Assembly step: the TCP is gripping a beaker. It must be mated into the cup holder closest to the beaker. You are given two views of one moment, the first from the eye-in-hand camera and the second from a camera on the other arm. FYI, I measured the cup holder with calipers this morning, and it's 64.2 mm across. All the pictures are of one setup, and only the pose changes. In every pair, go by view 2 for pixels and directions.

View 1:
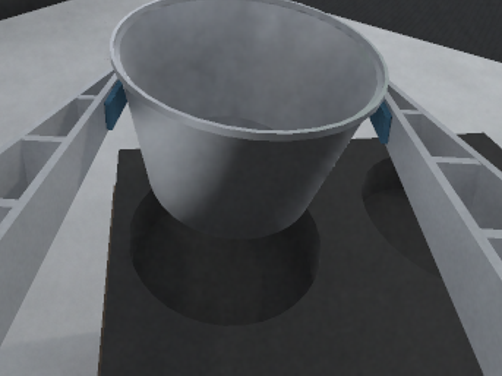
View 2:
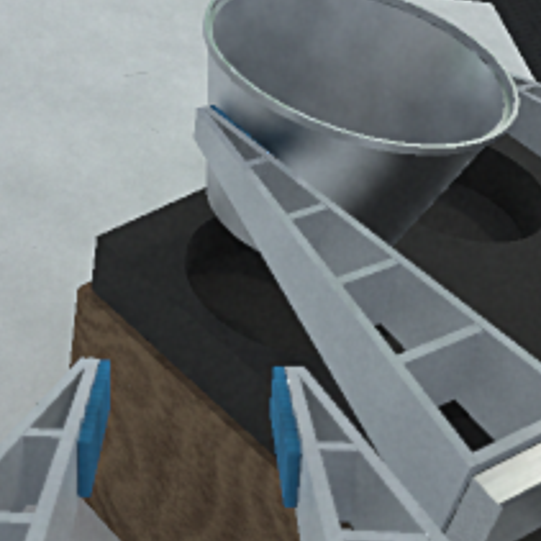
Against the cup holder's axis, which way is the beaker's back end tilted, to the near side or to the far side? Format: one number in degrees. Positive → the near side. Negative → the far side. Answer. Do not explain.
0

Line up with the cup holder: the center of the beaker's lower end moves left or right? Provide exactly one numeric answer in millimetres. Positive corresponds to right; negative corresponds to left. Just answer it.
4.1

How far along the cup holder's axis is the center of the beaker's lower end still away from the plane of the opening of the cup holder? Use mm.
21.6 mm

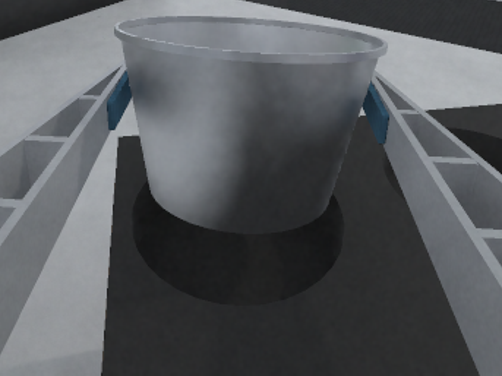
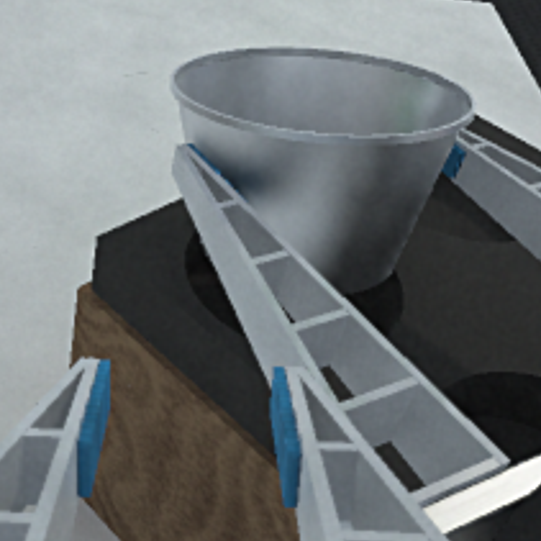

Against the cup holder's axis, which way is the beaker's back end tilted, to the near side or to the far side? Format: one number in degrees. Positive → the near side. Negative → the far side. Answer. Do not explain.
-11

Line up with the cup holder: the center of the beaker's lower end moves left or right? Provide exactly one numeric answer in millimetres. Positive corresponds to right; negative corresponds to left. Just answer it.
1.4

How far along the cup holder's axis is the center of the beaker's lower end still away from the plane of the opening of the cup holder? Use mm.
7.9 mm
